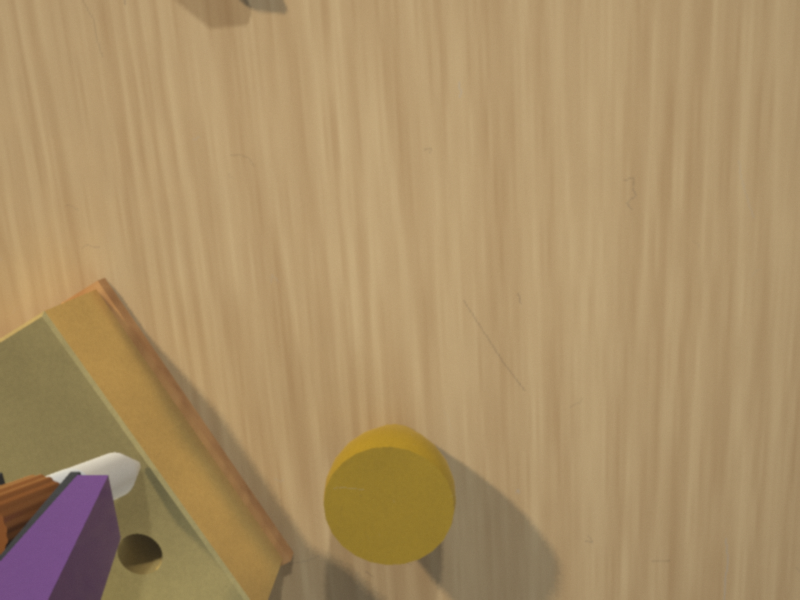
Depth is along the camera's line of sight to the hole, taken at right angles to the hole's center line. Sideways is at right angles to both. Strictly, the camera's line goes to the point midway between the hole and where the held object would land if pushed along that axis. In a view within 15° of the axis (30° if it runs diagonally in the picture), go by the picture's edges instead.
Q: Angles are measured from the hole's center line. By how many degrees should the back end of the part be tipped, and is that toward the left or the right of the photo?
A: 12°, toward the right.

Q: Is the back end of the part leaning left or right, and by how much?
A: Left, 12°

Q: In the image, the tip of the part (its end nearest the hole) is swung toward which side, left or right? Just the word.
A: right

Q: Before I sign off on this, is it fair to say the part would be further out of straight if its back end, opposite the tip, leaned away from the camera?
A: No

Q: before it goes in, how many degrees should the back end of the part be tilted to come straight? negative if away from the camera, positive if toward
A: -8°

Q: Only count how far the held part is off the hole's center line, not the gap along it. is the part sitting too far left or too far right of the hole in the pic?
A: too far left

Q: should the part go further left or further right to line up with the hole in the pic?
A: further right

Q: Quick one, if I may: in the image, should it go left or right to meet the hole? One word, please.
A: right

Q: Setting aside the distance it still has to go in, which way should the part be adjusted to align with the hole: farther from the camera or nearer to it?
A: Farther

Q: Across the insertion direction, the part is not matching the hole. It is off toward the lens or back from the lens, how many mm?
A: Toward the lens, 18.1 mm.

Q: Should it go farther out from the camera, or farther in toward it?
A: Farther out from the camera, 18.1 mm.
